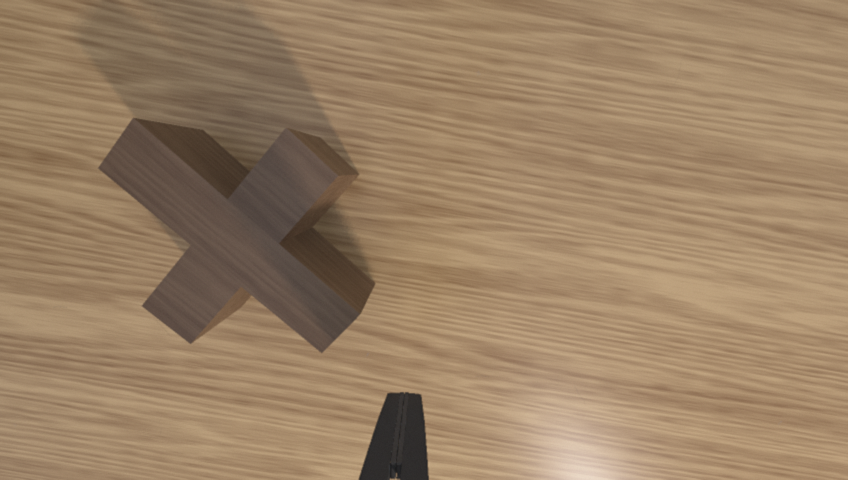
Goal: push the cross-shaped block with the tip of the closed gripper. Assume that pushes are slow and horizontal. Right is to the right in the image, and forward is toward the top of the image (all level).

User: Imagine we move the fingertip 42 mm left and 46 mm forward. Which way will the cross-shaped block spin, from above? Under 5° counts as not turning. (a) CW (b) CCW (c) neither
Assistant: c

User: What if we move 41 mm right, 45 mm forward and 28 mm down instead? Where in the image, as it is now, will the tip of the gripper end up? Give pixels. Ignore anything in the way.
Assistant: (494, 277)

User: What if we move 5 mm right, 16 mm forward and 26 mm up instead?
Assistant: (411, 412)
